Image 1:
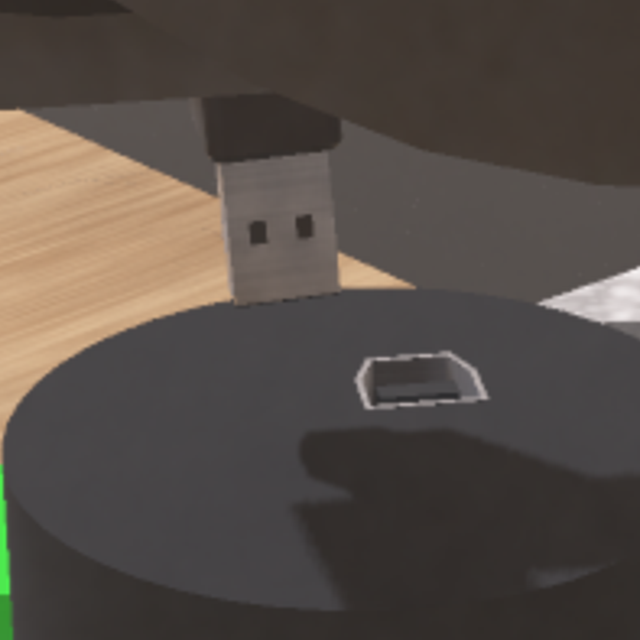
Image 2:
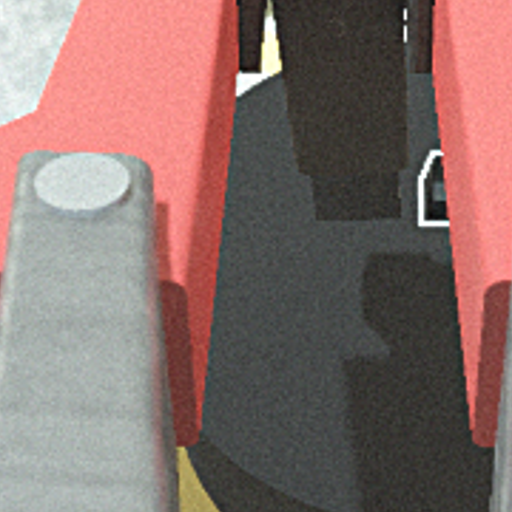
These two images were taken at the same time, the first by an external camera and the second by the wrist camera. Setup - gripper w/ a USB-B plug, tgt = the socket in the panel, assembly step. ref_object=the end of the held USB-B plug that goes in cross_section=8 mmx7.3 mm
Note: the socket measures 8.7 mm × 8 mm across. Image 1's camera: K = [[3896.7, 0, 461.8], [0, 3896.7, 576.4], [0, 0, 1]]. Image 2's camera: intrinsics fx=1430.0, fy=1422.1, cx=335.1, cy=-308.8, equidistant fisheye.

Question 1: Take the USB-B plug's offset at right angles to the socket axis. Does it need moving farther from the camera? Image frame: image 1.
Yes.
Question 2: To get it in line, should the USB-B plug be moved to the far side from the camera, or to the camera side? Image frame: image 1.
To the far side from the camera, 8 mm.
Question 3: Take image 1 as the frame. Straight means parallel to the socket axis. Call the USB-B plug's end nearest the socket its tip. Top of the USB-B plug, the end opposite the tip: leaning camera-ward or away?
Away
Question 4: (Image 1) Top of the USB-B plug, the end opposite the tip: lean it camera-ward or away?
Camera-ward
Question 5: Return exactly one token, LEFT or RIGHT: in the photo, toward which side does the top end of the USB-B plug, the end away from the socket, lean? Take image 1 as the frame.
LEFT
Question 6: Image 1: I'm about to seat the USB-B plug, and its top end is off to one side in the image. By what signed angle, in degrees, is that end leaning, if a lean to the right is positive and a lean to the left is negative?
-4°
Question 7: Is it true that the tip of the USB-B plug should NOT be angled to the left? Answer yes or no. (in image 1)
no
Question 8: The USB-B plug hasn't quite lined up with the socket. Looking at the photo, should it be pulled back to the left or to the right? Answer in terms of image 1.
It should be pulled back to the right.
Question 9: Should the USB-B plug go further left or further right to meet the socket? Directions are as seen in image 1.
right
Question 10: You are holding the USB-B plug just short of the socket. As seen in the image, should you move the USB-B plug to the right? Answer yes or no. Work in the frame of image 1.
Yes
